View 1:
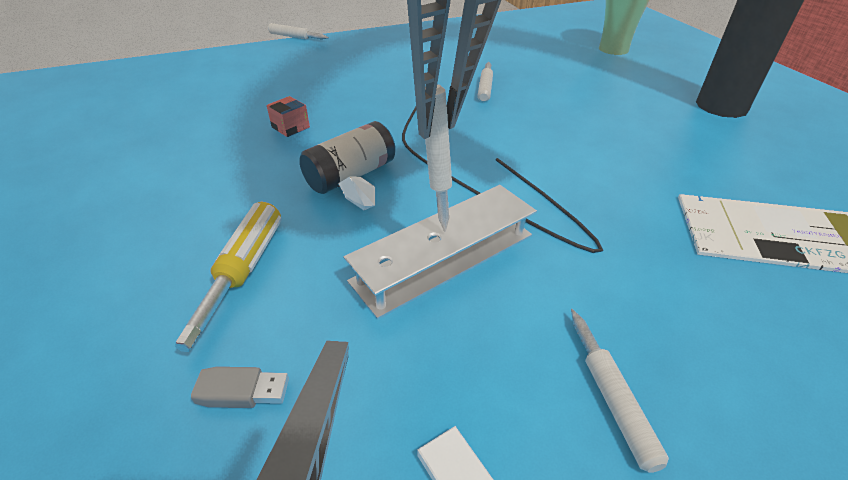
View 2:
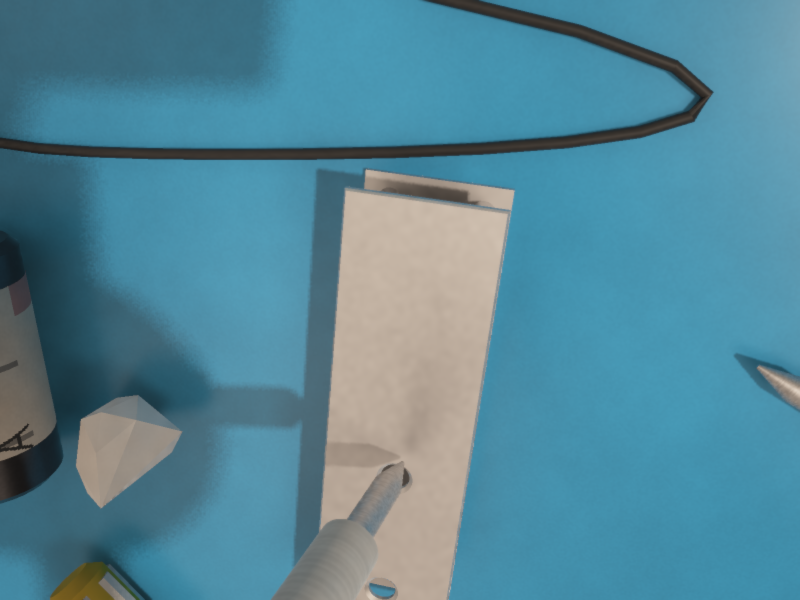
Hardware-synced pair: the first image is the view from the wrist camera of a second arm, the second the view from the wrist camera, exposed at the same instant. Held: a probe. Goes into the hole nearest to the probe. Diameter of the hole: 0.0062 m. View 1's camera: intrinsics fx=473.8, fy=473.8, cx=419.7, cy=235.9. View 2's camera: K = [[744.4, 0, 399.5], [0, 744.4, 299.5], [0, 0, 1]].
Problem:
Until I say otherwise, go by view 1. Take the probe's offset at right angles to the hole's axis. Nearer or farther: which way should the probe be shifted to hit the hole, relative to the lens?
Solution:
Nearer
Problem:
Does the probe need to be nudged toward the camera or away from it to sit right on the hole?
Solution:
Toward it
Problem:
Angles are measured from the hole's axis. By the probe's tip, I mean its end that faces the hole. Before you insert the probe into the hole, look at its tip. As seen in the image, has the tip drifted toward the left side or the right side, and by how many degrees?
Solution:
The right side, 6 degrees
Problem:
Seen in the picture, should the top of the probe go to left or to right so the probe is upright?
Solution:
right
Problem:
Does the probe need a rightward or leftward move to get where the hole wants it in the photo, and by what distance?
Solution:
Leftward, 5.5 mm
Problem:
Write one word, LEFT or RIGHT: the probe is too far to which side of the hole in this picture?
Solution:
RIGHT
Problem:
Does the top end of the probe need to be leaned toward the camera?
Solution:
Yes
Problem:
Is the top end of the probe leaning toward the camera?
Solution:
No
